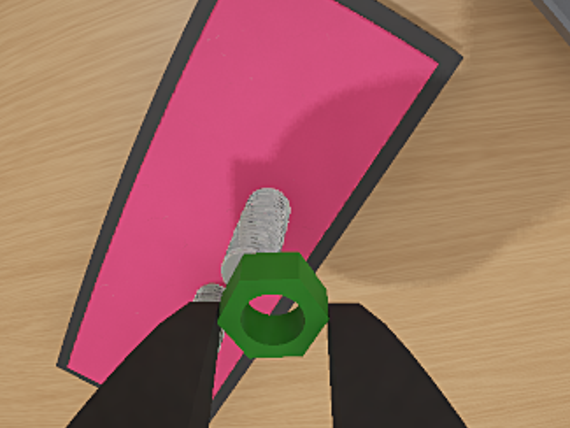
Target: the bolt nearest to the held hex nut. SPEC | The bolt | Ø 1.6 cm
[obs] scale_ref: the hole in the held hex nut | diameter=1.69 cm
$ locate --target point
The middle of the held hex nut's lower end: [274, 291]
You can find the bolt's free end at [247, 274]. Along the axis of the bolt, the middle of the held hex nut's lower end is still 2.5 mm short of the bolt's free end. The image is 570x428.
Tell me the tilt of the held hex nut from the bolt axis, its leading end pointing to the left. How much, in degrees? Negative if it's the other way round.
6

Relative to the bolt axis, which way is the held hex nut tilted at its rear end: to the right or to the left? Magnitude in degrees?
6° right

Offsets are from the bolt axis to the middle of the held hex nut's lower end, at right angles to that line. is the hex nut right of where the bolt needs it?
yes

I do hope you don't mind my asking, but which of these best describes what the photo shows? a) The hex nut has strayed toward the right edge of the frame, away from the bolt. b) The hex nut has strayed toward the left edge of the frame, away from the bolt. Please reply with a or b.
a

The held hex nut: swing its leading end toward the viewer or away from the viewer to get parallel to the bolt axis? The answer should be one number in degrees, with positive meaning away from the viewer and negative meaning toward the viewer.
-2

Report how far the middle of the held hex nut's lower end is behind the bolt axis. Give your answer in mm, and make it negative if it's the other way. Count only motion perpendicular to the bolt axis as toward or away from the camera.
1.4

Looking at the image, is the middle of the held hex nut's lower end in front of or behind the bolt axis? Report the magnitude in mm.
1.4 mm behind

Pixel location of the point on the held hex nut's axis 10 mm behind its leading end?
[273, 312]

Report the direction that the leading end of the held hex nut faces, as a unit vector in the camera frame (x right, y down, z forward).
[0.00, -0.54, 0.84]

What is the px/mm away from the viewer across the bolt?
2.9

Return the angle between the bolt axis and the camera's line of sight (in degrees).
35

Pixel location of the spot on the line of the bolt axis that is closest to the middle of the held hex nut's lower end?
[245, 279]

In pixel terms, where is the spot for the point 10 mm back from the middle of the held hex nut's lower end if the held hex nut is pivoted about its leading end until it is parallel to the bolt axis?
[269, 312]

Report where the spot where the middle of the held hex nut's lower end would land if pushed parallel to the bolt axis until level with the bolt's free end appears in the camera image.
[275, 286]
